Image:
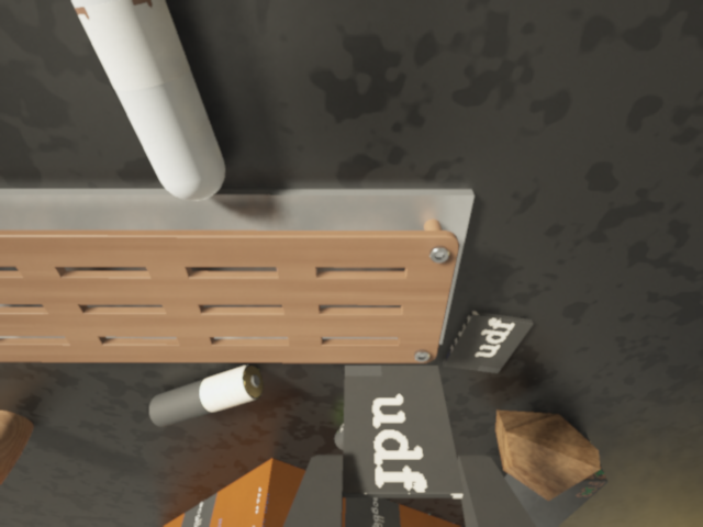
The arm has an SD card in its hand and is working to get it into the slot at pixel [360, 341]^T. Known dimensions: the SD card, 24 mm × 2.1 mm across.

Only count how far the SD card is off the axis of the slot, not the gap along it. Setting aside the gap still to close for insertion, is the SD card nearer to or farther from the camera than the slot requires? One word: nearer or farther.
nearer
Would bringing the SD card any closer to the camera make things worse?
Yes
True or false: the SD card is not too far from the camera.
True
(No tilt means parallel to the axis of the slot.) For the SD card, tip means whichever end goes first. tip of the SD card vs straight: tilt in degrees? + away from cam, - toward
+3°
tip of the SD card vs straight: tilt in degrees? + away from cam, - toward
+3°
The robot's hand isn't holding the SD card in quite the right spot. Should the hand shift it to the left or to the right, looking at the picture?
It should shift it to the left.
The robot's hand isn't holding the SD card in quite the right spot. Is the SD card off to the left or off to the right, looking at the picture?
It's off to the right.
